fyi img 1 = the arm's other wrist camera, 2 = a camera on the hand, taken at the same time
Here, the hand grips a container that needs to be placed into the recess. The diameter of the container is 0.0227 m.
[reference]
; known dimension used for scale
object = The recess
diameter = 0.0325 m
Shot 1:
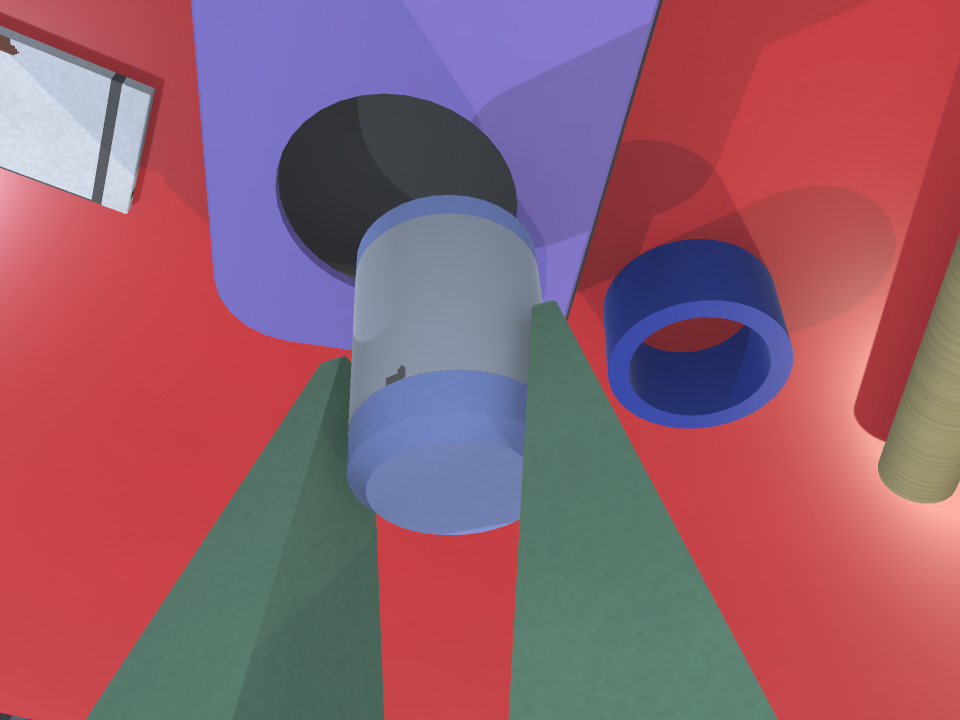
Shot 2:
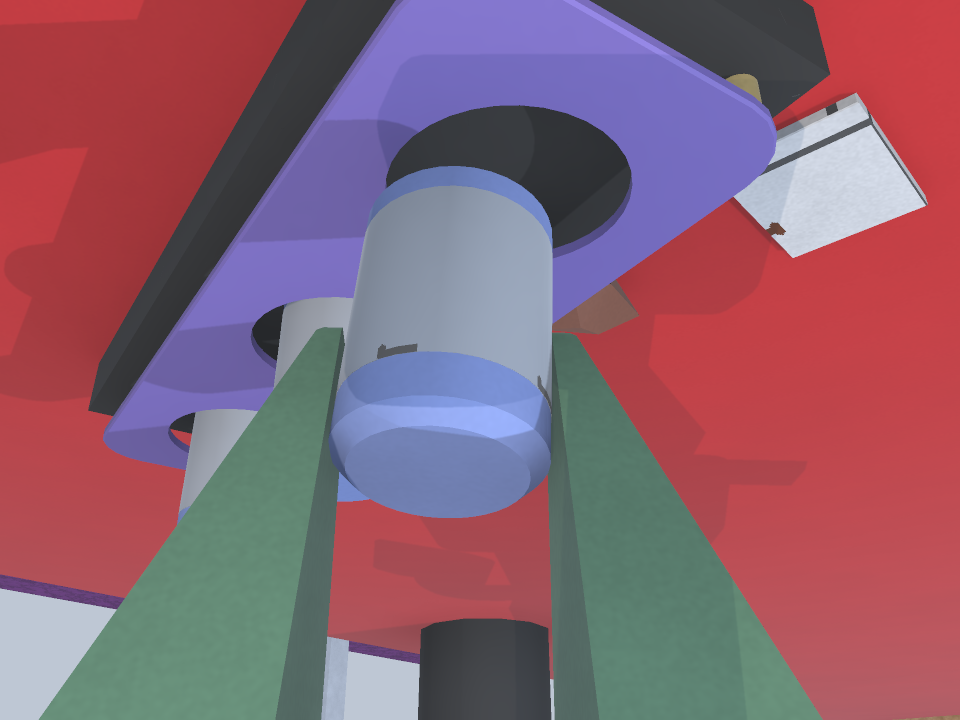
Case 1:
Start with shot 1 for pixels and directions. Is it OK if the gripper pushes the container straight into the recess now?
Not yet. Swing the container's back end 7° left and 5° closer to the camera, pivoting on its leading end. Move the container 7.5 mm left. Then push it straight in.

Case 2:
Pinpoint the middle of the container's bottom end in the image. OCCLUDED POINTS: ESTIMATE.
(446, 253)

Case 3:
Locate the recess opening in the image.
(396, 205)

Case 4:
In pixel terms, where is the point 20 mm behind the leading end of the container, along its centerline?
(451, 375)

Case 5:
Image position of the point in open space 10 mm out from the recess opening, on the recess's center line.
(386, 251)

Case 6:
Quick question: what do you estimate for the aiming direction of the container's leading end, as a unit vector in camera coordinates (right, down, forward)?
[-0.05, -0.78, 0.63]

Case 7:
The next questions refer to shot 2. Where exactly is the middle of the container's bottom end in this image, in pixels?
(460, 225)

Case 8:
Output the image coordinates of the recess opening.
(508, 194)

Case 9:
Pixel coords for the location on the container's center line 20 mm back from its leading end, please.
(448, 354)

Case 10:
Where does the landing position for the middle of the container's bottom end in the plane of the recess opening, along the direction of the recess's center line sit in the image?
(461, 173)

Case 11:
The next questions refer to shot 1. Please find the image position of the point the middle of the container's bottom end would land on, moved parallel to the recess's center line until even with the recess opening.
(451, 215)

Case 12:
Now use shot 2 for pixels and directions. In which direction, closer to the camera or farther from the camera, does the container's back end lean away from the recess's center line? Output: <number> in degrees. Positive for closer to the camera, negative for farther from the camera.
8

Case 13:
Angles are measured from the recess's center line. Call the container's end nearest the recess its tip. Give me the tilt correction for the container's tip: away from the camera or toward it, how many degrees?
Toward the camera, 8°
